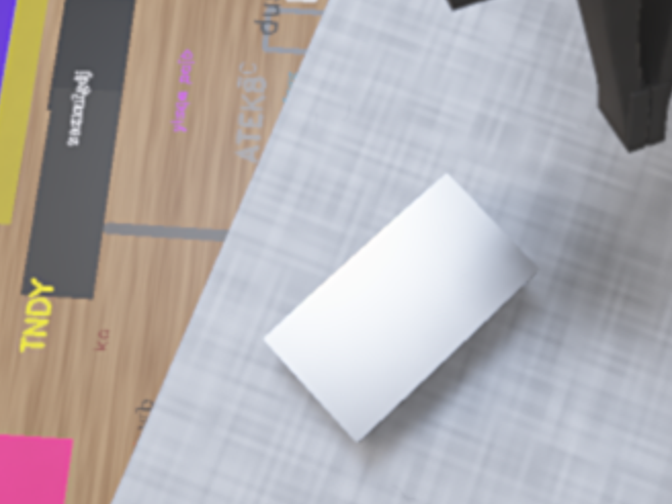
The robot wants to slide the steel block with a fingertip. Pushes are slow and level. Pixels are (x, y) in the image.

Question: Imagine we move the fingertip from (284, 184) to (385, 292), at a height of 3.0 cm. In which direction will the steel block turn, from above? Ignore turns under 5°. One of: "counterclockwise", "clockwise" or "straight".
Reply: straight
